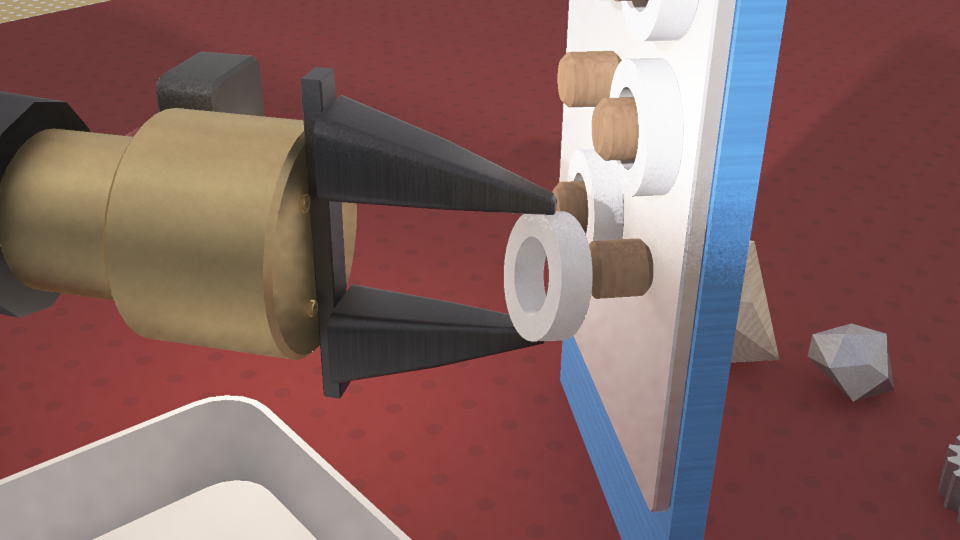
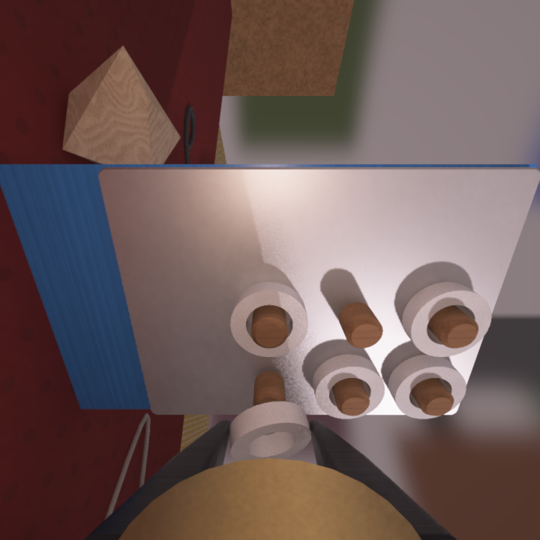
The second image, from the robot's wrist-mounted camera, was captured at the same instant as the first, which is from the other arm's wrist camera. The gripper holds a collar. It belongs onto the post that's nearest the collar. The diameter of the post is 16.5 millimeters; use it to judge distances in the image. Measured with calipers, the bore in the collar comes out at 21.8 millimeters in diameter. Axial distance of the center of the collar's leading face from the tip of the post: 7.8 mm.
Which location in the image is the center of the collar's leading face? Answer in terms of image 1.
(561, 275)
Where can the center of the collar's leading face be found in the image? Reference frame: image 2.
(268, 423)
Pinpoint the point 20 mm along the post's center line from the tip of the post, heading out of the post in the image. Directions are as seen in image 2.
(269, 446)
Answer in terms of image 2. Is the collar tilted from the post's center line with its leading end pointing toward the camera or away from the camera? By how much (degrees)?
12.0 degrees toward
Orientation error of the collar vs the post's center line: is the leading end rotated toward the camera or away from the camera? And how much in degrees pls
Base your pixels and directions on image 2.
12.0 degrees toward
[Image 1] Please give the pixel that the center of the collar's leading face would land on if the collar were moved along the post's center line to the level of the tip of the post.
(588, 274)
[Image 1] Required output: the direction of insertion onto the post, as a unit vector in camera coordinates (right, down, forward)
[0.99, -0.06, 0.14]
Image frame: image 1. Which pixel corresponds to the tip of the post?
(587, 270)
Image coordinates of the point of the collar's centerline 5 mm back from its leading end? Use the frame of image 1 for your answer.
(545, 275)
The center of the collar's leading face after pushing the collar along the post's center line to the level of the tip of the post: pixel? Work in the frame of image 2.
(268, 408)
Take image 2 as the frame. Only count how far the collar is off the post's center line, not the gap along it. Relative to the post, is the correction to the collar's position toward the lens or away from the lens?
Toward the lens
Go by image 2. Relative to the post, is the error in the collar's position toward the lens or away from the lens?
Away from the lens
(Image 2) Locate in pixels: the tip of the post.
(269, 406)
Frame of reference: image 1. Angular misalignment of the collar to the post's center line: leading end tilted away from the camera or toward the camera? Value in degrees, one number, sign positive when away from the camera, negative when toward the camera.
15.5
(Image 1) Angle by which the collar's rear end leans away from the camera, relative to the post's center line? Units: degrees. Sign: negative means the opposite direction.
-15.5
